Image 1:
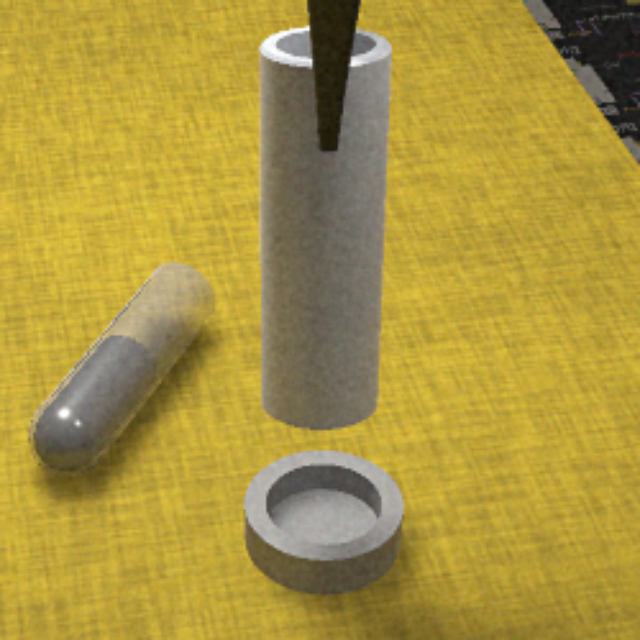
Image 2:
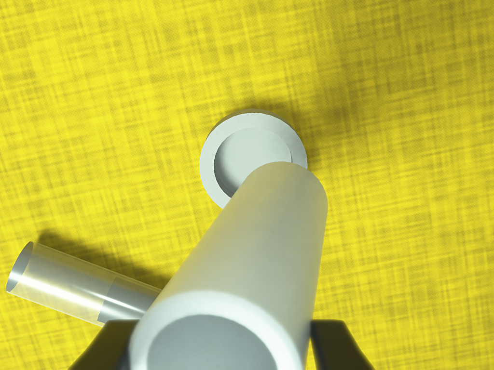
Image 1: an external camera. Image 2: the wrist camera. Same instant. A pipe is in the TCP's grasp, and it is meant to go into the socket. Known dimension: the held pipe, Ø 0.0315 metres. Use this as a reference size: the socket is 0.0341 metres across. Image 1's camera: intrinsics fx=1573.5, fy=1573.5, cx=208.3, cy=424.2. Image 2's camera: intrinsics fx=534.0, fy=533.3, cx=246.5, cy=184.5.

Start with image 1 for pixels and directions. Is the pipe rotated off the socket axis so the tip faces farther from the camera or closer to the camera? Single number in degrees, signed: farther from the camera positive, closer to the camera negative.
-11
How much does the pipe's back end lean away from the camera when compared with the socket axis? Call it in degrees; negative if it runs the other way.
+11
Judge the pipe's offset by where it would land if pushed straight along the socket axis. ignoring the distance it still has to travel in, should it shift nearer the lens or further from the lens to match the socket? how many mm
further from the lens, 9.5 mm
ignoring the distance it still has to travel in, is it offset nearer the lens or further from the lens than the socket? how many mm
nearer the lens, 9.5 mm
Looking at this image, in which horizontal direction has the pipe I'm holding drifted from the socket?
To the left.
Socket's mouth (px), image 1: (323, 503)
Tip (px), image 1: (319, 400)
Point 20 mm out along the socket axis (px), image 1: (325, 452)
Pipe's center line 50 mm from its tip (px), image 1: (322, 228)
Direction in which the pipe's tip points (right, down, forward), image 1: [0.02, 0.87, 0.50]
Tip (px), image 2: (282, 205)
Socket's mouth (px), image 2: (253, 166)
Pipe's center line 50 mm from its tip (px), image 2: (257, 264)
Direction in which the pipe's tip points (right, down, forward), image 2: [0.19, -0.27, 0.95]
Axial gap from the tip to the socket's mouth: 47.2 mm
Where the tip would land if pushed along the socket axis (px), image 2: (275, 172)
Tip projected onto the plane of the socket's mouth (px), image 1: (315, 525)
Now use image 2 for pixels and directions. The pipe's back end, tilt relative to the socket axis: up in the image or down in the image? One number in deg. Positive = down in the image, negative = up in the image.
0
